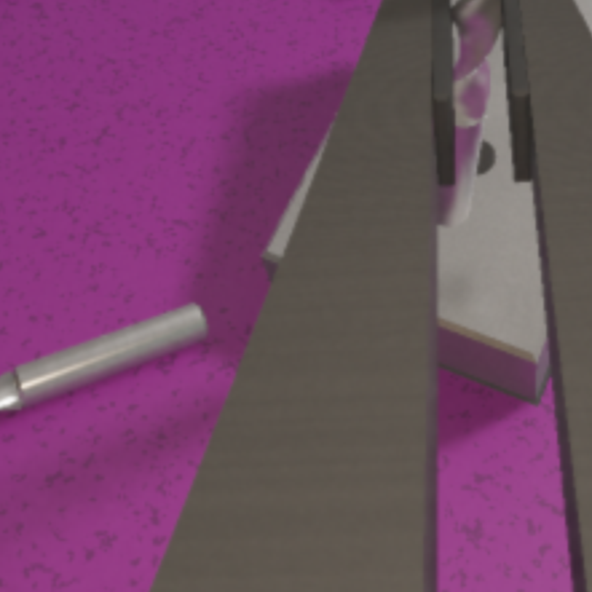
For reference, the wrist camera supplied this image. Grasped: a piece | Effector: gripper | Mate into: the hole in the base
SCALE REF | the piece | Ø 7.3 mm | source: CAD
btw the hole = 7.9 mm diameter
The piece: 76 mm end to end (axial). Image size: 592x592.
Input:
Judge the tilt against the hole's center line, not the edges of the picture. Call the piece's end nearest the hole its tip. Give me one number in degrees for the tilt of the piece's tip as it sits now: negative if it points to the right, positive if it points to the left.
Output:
+6.5°

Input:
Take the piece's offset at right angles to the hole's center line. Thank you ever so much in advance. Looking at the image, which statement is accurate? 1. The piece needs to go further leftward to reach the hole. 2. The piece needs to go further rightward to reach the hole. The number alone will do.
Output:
2

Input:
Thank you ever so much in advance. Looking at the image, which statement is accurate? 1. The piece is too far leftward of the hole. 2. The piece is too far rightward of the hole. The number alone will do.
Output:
1

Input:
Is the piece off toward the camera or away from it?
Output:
toward

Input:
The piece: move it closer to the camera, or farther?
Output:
Farther

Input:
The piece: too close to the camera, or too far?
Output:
Too close
